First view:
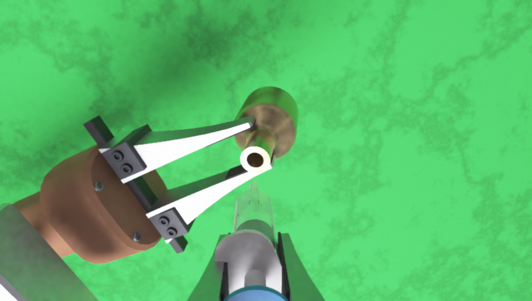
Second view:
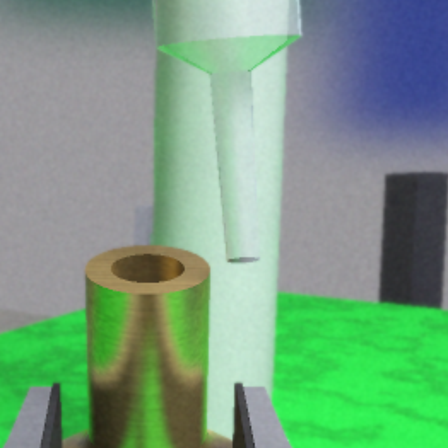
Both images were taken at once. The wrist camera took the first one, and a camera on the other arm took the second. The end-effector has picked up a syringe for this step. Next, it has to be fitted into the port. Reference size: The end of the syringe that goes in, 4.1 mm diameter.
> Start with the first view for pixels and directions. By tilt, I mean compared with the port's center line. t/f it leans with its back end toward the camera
true
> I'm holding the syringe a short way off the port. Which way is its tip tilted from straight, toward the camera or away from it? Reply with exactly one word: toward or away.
away
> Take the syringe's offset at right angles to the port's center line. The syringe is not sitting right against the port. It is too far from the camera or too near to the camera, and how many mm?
Too far from the camera, by 10.6 mm.
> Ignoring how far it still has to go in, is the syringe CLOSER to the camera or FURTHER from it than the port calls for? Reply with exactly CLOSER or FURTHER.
FURTHER
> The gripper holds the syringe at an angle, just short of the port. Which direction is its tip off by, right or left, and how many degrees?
Left, 6 degrees
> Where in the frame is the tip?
(253, 184)
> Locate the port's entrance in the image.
(255, 160)
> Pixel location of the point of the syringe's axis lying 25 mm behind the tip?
(254, 209)
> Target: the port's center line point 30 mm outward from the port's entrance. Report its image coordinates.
(242, 197)
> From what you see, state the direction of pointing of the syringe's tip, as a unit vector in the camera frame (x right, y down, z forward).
[-0.03, -0.28, 0.96]
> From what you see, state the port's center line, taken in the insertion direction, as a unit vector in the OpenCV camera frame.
[0.13, -0.43, 0.89]
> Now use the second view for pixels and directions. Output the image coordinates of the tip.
(243, 260)
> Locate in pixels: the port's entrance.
(147, 268)
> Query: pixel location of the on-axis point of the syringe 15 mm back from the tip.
(233, 112)
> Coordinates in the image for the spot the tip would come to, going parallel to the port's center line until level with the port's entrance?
(242, 287)
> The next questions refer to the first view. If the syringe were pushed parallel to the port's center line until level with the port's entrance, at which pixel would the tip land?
(254, 180)
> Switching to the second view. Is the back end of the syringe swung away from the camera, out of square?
Yes
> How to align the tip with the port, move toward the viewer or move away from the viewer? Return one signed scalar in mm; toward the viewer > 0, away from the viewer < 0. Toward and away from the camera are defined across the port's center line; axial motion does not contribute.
-4.6
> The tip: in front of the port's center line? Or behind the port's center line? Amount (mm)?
in front, 4.6 mm
